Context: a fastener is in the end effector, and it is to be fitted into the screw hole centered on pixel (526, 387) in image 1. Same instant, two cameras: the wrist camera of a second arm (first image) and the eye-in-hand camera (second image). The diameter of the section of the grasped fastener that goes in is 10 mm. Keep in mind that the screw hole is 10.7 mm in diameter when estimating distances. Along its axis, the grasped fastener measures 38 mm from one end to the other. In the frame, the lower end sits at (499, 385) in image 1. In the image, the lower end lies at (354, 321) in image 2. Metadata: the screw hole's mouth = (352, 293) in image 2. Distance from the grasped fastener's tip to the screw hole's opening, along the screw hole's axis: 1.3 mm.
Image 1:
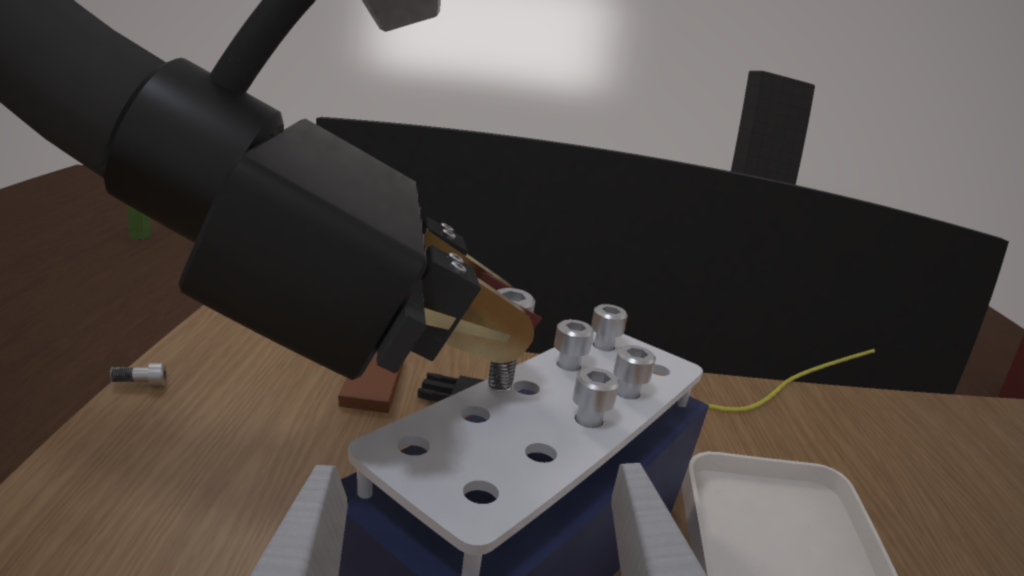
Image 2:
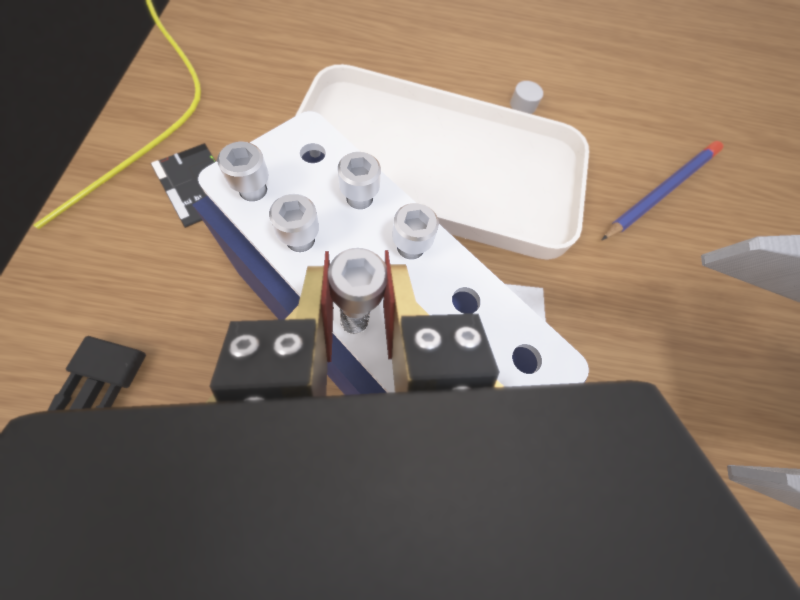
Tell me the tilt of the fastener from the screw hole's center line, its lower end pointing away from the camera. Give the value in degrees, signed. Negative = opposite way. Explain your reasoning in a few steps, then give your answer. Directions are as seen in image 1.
If it were straight, the fastener would be seen about 60° from end-on
It's seen about 57° from end-on
Its top leans 60 - 57 = 3° closer to the camera, so its lower end points farther from the camera
Answer: 3
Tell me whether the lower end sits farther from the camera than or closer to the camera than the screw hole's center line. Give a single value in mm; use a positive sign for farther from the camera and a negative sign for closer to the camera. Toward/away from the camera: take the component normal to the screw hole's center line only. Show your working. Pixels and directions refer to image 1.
Image 1: lower end at (499, 385), screw hole at (526, 387)
Image 2: lower end at (354, 321), screw hole at (352, 293)
Let g be the gap along the axis, d the offset away from image 1's camera, and s the offset to the right in image 1
s ≈ -10.3 mm
In image 1 it looks -0.7 mm out along the axis: 0.86 g + 0.5 d + 0.01 s = -0.7
In image 2 it looks 0.1 mm across the axis (right is positive): -0.95 d + 0.3 s = 0.1
Solving: g = 1.3 mm, d = -3.4 mm
Answer: -3.4
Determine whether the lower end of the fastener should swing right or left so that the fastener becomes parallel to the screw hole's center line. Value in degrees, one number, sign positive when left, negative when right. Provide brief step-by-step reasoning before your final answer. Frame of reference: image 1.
Lower end at (499, 385)
30 mm back along its center line: (510, 315)
If it were straight, that would be at (509, 313)
The difference has a component of 1.5 px right
At about 2.79 px/mm, that's 1.5 / 2.79 = 0.5 mm
Its top leans asin(0.5 / 30) = 1° that way, so its lower end points left
Answer: -1
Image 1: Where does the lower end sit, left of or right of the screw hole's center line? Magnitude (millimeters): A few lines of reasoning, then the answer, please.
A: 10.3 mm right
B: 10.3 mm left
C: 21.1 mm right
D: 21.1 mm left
Lower end at (499, 385), screw hole at (526, 387)
Gap along the axis ≈ 1.3 mm
Pushed straight in, it lands at (499, 387)
Its miss has a component of 26.7 px left
Scale that way ≈ 2.6 px/mm
Offset = 26.7 / 2.6 = 10.3 mm
Answer: B
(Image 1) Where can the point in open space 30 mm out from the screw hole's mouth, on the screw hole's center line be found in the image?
(537, 317)
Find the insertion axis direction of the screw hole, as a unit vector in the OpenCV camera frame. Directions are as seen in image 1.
[-0.12, 0.93, 0.36]
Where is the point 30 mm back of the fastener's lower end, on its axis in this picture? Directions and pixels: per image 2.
(357, 284)
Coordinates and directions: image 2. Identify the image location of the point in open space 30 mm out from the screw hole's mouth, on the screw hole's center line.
(349, 252)
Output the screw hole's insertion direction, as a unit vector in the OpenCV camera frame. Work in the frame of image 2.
[-0.09, 0.38, 0.92]
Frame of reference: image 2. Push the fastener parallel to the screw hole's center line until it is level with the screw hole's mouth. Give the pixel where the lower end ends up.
(354, 322)
